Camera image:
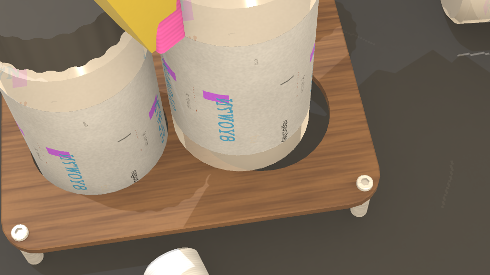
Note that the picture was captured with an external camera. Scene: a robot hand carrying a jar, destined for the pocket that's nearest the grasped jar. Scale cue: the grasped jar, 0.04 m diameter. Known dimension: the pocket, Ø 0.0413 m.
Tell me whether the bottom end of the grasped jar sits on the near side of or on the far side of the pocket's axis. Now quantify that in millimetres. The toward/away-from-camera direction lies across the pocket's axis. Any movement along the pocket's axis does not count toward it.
Near side, 3.6 mm
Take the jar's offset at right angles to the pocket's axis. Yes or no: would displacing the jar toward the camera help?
No
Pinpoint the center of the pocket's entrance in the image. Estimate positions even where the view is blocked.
(261,110)
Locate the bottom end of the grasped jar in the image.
(240,114)
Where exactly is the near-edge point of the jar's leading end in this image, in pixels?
(241,168)
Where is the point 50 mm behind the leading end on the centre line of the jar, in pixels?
(235,4)
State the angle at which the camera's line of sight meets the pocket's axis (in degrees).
33 degrees
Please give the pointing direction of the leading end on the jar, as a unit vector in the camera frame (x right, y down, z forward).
[0.02, 0.51, 0.86]
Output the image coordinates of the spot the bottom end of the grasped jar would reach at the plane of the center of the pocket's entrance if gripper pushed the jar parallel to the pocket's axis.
(241,121)
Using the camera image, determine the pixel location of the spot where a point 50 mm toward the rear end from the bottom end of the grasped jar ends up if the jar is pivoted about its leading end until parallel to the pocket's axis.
(235,4)
